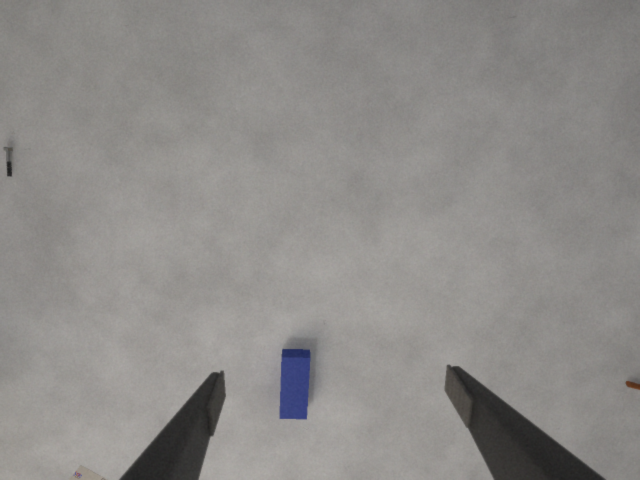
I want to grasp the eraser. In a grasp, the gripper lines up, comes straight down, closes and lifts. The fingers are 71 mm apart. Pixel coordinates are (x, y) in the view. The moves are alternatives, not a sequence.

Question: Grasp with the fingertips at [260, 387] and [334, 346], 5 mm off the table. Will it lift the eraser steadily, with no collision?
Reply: Yes

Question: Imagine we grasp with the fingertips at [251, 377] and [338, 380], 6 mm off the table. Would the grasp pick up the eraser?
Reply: Yes.

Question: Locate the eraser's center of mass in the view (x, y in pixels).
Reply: [294, 384]

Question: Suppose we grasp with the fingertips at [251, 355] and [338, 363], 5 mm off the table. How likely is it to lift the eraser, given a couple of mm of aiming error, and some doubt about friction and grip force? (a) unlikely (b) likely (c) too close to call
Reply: b

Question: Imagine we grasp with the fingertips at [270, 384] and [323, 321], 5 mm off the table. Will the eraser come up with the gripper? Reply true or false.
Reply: false

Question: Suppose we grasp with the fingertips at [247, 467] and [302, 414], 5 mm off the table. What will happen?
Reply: A finger hits the eraser on the way in.

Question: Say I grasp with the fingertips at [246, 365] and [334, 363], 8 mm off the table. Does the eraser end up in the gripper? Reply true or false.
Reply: true

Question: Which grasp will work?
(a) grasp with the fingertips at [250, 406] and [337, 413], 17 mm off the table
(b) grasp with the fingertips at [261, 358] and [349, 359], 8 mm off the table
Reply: (b)

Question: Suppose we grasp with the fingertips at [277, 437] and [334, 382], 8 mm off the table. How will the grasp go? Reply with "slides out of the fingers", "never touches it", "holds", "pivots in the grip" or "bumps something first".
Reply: slides out of the fingers

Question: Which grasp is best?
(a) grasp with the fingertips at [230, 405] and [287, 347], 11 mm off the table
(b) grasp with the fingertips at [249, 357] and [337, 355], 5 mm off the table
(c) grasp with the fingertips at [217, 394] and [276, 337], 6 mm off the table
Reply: (b)
